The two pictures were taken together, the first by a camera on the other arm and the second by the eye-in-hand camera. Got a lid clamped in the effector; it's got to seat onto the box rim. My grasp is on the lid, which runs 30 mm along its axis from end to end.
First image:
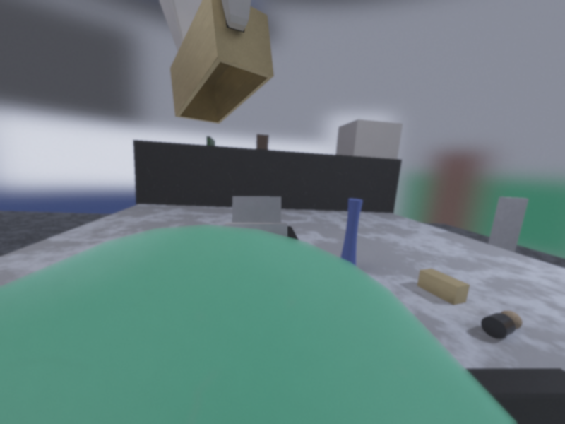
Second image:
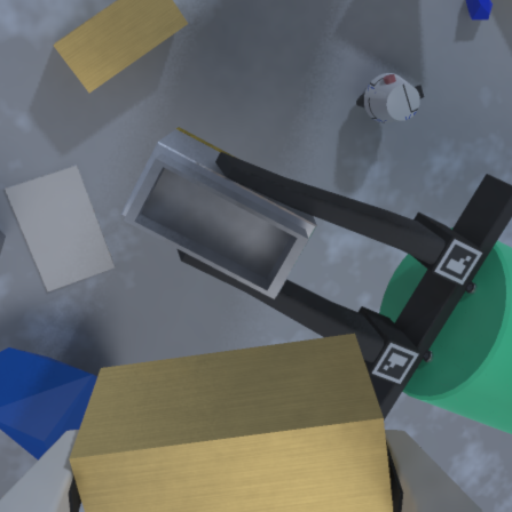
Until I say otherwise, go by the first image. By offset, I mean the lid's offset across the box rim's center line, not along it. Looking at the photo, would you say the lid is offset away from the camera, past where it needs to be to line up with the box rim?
No

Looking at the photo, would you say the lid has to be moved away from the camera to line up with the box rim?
Yes

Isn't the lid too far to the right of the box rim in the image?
No

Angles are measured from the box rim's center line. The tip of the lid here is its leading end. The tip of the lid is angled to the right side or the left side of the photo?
It is angled to the right side.

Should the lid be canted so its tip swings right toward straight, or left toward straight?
Left

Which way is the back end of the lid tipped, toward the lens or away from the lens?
Toward the lens

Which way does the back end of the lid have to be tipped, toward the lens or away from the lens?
Away from the lens

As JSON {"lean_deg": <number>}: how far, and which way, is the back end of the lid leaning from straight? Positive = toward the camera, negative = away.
{"lean_deg": 5}
